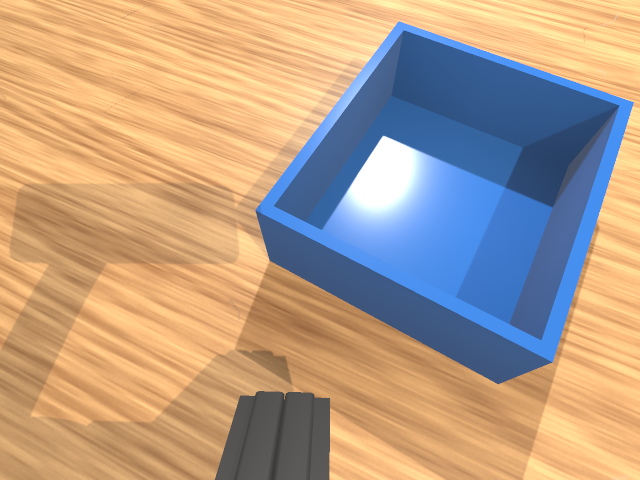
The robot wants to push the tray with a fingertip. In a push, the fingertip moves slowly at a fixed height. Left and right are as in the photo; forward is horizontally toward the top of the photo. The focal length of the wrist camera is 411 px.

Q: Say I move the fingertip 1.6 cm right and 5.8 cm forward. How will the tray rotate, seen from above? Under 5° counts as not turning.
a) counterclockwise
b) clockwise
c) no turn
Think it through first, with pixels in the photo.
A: The push goes from (285, 420) to (343, 223).
In the photo, it goes mostly up.
The center of mass is at (440, 192). Projected to the push's height, it's at (450, 168).
The push's line passes left of the center of mass.
Pushing up, left of the center of mass, turns it clockwise.
Answer: b
